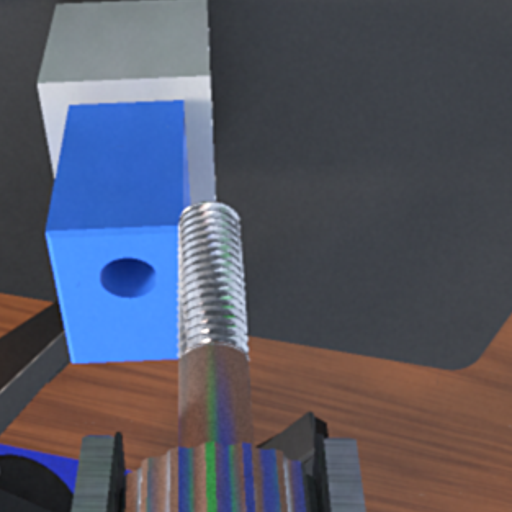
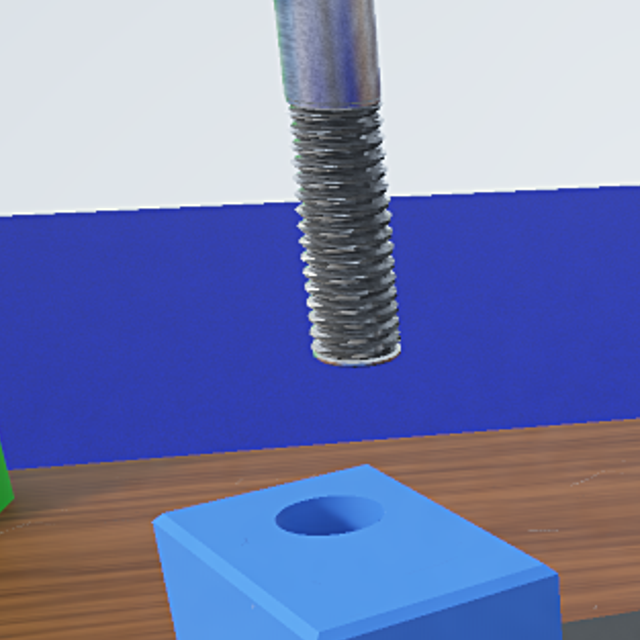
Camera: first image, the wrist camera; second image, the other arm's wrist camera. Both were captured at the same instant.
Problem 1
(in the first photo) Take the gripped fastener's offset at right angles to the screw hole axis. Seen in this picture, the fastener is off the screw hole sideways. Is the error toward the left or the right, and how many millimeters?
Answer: Toward the right, 16.1 mm
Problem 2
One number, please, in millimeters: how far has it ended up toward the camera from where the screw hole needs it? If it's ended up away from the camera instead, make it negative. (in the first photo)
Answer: +27.4 mm
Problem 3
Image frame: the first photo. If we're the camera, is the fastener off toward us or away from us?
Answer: toward us
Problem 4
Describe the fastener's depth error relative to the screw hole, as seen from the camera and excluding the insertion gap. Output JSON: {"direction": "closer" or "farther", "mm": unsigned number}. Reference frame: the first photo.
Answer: {"direction": "closer", "mm": 27.4}
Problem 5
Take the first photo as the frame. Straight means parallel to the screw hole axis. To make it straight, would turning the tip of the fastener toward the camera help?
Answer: No
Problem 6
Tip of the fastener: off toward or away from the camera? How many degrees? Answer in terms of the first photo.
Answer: Toward, 4°
